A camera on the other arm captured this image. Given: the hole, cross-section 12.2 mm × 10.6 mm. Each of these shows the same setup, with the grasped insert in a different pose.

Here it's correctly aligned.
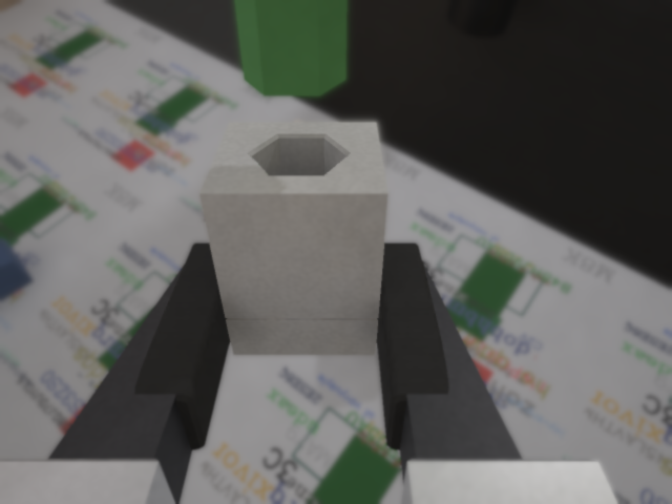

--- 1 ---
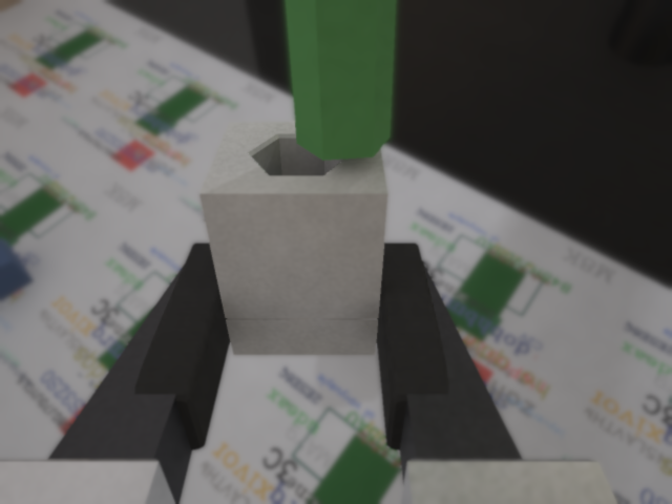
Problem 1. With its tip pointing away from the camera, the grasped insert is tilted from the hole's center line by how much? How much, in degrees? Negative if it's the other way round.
-2

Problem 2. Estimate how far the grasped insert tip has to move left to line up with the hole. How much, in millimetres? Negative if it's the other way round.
+5.7
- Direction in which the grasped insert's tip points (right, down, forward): [0.03, 0.79, 0.61]
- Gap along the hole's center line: 1.7 mm

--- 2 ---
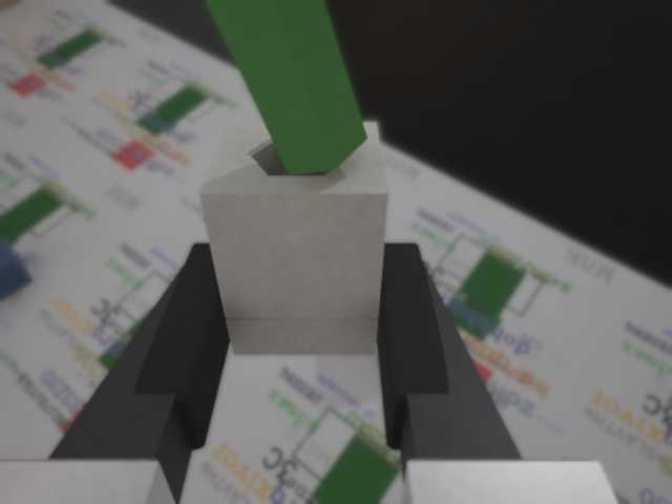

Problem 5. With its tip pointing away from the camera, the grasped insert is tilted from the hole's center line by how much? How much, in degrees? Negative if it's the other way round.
+5

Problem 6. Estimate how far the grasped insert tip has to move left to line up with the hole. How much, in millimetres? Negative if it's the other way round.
+2.9

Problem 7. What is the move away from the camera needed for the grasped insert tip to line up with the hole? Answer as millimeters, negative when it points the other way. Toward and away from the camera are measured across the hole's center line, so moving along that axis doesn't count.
+1.8
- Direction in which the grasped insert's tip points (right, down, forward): [0.31, 0.68, 0.67]
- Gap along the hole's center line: 1.8 mm
